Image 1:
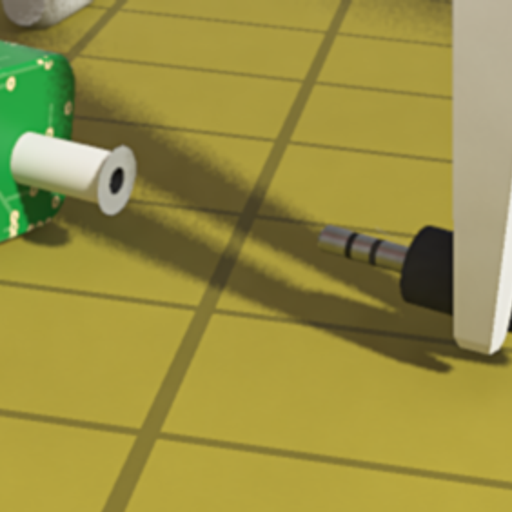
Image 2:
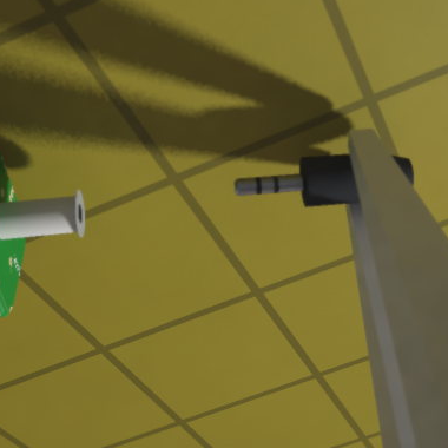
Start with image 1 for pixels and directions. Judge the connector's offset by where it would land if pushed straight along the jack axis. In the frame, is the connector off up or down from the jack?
down
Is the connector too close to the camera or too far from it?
Too far
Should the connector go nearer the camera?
Yes
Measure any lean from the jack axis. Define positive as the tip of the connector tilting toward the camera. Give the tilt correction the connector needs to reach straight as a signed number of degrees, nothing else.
2
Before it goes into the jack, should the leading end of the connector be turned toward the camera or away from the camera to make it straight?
toward
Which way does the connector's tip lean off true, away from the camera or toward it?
Away
